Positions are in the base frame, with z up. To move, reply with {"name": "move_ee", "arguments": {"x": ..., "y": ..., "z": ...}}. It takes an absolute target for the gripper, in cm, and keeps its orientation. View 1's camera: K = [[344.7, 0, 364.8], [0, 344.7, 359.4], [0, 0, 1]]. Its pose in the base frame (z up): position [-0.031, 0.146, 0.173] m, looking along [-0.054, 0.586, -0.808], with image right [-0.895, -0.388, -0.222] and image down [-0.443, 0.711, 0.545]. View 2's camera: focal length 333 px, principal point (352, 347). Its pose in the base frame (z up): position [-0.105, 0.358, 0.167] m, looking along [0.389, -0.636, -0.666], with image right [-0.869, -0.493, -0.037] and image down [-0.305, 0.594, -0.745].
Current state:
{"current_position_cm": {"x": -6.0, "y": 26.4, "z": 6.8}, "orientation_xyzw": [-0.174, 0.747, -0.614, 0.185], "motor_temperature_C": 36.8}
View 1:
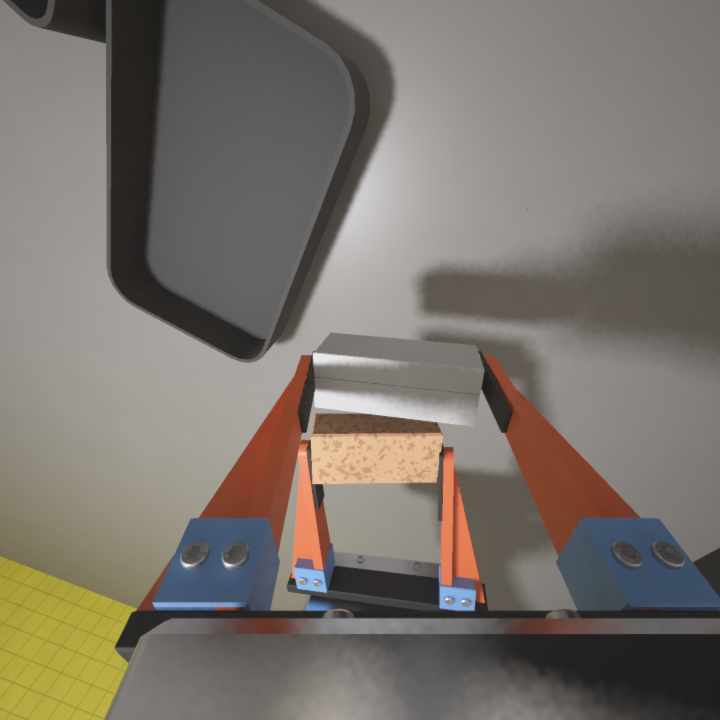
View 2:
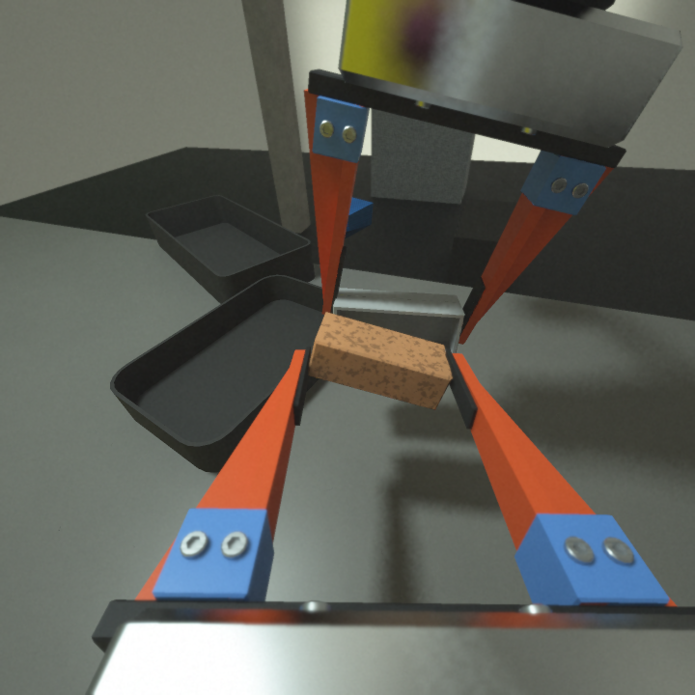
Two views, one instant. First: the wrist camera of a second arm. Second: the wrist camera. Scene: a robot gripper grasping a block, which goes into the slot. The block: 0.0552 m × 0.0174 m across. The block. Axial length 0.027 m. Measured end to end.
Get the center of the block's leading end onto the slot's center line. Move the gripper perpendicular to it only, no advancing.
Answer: {"name": "move_ee", "arguments": {"x": -6.7, "y": 26.1, "z": 6.8}}
